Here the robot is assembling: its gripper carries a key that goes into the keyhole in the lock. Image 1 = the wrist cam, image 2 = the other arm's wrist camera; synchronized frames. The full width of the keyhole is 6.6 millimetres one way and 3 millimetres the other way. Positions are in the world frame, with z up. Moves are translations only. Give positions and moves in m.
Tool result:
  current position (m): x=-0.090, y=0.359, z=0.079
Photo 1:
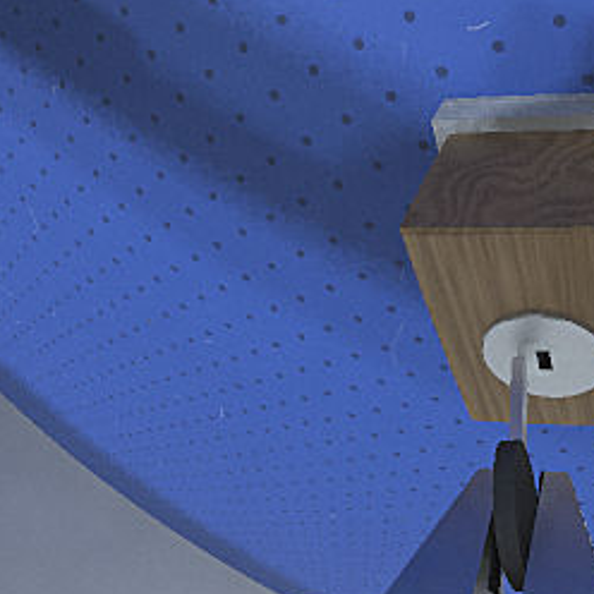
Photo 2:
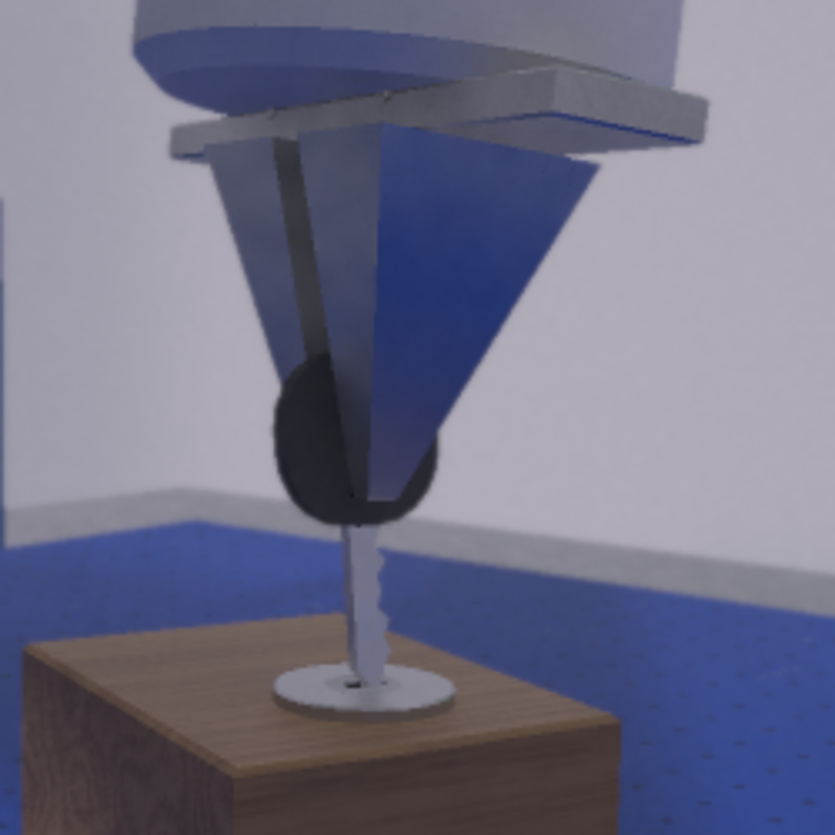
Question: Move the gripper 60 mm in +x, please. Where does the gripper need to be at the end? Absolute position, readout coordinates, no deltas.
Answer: x=-0.030, y=0.359, z=0.079
